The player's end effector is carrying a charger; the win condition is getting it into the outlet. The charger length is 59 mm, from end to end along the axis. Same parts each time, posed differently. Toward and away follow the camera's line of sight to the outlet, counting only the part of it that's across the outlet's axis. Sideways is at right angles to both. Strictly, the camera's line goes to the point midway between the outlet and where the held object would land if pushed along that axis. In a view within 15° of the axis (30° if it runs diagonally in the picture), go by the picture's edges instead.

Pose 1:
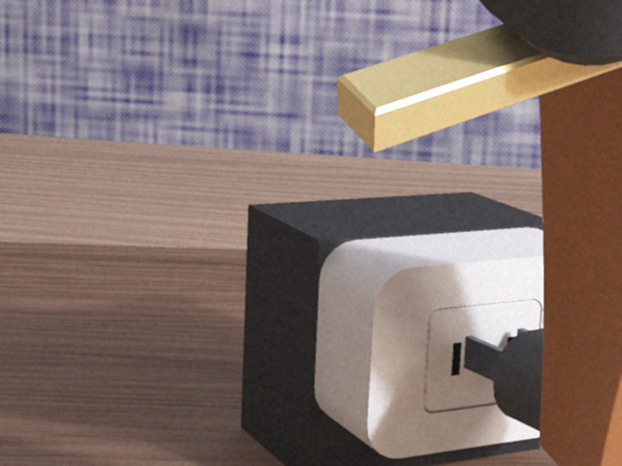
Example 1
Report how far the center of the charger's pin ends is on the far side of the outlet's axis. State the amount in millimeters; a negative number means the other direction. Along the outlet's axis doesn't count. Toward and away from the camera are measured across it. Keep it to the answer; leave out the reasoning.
-1.3

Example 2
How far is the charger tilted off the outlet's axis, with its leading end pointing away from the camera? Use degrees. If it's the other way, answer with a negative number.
-4

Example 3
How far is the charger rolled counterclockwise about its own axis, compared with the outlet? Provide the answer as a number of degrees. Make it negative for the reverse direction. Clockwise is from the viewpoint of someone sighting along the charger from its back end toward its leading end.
0

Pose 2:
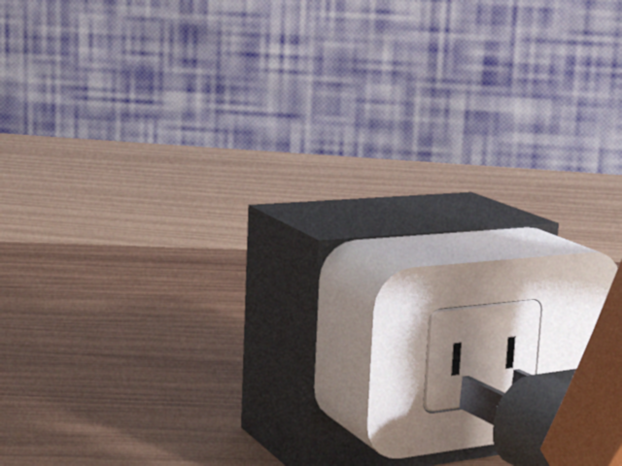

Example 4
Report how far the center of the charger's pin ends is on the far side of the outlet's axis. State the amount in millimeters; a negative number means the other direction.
-1.8

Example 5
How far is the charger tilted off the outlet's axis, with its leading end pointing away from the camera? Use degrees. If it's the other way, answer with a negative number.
-6

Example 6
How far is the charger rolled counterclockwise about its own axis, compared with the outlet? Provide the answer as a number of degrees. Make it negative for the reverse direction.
-2

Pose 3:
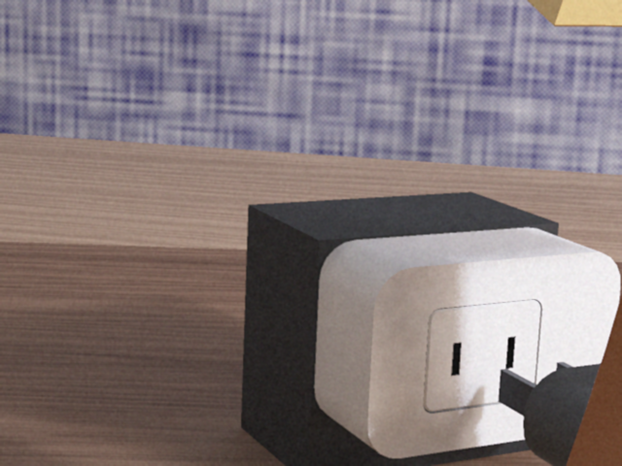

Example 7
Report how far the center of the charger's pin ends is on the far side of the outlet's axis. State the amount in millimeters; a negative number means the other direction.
0.0

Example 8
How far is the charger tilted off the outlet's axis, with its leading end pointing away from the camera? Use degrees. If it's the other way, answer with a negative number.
0

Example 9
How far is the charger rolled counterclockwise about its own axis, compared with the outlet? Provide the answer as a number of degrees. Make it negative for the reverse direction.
0

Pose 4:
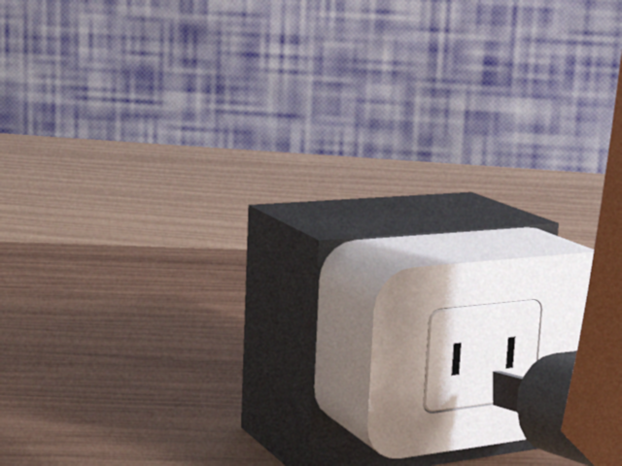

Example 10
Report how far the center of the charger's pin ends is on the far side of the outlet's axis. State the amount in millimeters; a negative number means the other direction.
-4.6

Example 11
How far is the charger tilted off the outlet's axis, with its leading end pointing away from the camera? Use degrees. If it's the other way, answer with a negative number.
5

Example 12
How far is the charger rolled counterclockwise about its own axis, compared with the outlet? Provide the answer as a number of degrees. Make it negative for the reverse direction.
-1

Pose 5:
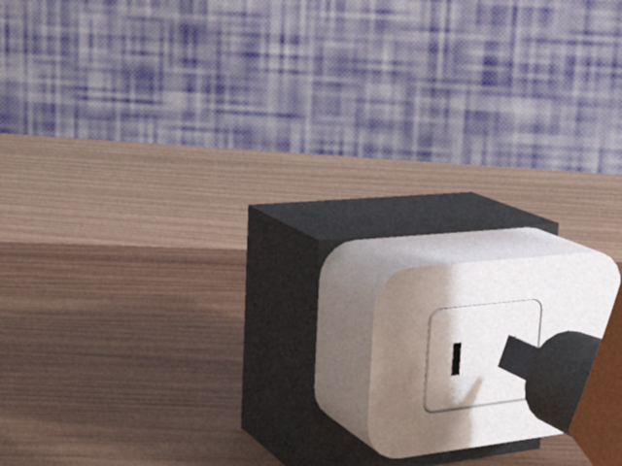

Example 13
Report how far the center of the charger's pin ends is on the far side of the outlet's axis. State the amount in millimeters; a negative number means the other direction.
-2.8

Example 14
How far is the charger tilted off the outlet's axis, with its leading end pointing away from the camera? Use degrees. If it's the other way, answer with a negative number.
2

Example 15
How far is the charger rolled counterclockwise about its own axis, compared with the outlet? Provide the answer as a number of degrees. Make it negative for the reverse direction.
-19

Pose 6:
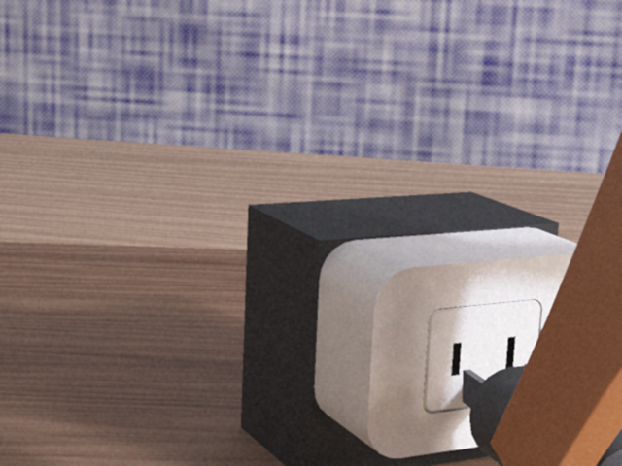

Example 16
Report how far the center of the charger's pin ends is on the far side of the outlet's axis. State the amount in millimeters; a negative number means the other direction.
-3.1

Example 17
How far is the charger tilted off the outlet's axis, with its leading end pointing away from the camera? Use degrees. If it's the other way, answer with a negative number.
8

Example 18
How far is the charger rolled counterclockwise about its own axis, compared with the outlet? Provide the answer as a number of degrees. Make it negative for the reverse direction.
2

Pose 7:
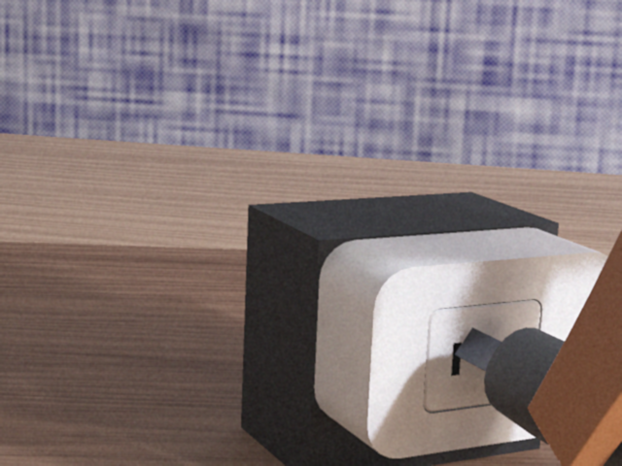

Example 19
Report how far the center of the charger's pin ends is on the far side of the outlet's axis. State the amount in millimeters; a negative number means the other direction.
0.1

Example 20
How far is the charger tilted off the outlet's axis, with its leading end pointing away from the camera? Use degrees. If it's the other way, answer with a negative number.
-2

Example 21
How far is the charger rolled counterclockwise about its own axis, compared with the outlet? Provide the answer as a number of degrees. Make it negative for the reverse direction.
-36

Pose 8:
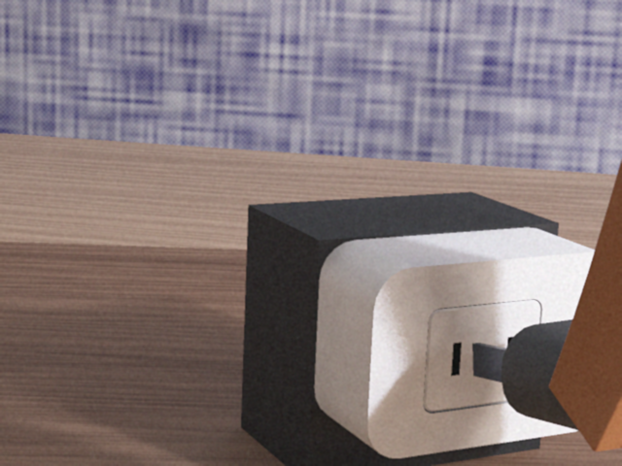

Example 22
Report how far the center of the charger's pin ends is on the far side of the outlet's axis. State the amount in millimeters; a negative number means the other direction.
-1.0

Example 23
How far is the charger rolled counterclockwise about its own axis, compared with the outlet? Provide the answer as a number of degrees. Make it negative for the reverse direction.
0
